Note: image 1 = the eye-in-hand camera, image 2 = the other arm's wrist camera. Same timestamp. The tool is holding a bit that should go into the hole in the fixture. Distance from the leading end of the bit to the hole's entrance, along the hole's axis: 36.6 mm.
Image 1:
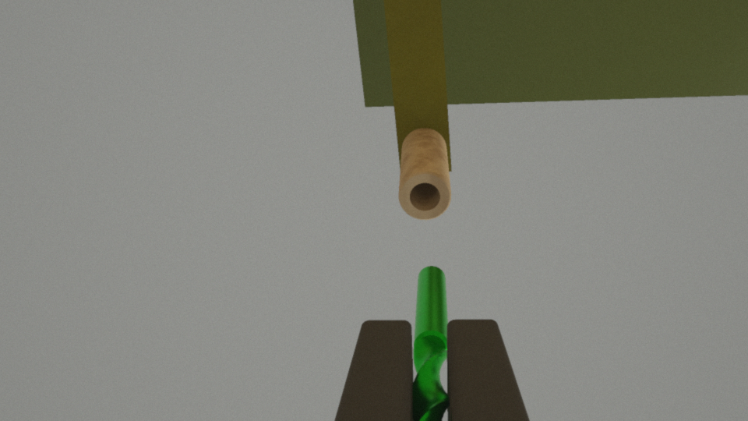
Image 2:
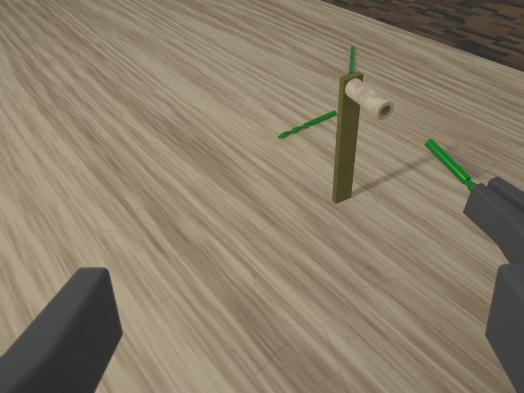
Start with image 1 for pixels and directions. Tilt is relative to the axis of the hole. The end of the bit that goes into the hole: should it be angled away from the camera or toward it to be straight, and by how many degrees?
Toward the camera, 11.0°
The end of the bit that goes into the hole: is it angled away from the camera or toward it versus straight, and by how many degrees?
Away from the camera, 11.0°
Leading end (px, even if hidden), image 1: (431,278)
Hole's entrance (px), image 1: (424,196)
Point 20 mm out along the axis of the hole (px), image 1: (425,235)
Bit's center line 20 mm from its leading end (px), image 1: (431,320)
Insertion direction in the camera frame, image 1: [0.06, -0.42, 0.91]
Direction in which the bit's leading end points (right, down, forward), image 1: [0.08, -0.24, 0.97]
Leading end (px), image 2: (427,141)
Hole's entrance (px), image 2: (385,111)
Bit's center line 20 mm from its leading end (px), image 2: (453,167)
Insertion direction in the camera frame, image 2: [-0.44, -0.58, 0.69]
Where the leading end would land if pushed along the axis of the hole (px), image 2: (384,110)
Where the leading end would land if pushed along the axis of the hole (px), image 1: (429,199)
